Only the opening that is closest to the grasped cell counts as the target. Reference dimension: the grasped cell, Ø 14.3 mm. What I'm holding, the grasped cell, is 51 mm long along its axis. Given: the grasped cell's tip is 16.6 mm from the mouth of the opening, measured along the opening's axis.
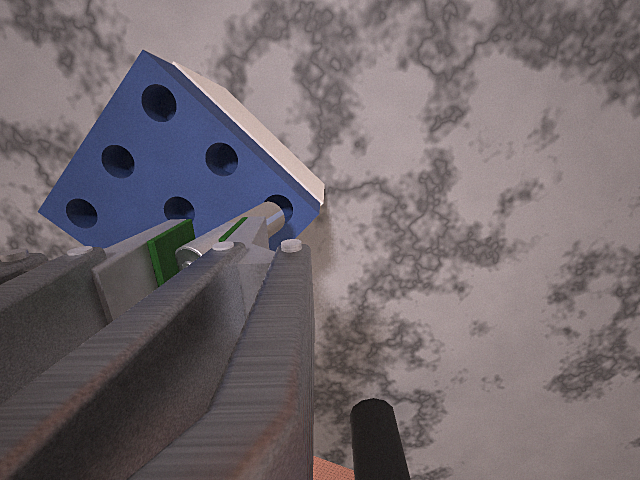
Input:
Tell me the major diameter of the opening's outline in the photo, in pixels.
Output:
32 px
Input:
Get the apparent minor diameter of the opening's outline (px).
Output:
30 px
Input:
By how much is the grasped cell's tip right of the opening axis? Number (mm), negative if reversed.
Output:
-0.3
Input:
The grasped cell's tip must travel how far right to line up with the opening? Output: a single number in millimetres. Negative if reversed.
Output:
0.3
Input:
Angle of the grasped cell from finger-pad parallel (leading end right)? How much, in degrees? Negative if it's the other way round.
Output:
19.6
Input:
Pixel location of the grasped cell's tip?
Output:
[271, 216]
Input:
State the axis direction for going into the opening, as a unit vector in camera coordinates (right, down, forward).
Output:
[0.00, -0.33, 0.95]
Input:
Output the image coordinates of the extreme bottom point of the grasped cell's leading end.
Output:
[272, 231]
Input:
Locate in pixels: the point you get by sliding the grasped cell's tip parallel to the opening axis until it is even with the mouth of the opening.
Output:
[277, 208]
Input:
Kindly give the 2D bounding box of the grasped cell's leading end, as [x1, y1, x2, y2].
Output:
[257, 201, 285, 231]
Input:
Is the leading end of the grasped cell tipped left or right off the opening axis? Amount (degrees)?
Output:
Unclear from this view: somewhere between 4.0 deg right and 33.0 deg right. A closer look or another angle would help.
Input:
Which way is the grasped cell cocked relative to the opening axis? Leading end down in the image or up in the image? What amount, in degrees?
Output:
Hard to tell from this view: somewhere between 18.0 deg up and 11.0 deg down. I'd look again from closer, or from another side.
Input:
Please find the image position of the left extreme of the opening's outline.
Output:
[262, 209]
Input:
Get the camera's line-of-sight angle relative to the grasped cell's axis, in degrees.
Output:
35.8 deg
